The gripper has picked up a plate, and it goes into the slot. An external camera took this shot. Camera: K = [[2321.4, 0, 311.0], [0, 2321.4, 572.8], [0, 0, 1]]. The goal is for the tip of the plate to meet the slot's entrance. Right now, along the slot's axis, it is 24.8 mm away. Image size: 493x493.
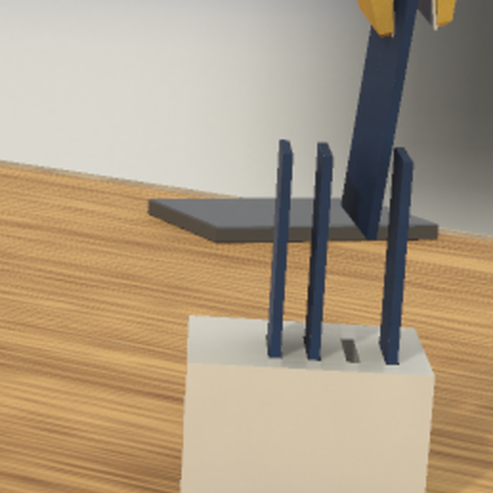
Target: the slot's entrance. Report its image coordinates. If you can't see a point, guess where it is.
(350, 350)
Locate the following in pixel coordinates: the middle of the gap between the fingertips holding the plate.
(405, 21)
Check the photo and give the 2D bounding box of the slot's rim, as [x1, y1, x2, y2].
[340, 338, 360, 363]
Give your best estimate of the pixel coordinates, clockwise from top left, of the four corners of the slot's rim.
(340, 338), (353, 339), (360, 363), (346, 362)
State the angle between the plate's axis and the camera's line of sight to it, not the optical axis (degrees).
74
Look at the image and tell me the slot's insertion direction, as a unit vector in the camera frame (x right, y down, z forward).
[-0.07, 0.95, 0.30]
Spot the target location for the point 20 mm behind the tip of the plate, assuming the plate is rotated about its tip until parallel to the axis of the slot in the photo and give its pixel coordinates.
(365, 123)
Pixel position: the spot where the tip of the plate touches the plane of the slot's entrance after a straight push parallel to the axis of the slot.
(349, 343)
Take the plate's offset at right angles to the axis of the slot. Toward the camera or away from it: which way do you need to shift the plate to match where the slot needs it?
Toward
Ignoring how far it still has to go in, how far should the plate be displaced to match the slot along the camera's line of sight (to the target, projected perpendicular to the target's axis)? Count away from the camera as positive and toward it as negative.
-6.8 mm
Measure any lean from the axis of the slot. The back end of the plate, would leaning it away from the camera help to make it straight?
Yes
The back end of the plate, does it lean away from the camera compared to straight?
No
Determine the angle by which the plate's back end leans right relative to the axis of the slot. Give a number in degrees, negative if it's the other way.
5
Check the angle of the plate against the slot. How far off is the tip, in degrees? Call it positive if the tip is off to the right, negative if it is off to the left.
-5°
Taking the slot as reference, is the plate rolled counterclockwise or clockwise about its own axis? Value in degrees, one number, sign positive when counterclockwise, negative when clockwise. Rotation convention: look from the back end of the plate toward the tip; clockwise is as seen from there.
11
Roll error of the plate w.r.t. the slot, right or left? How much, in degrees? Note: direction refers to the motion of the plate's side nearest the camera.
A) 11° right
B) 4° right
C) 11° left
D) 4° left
A
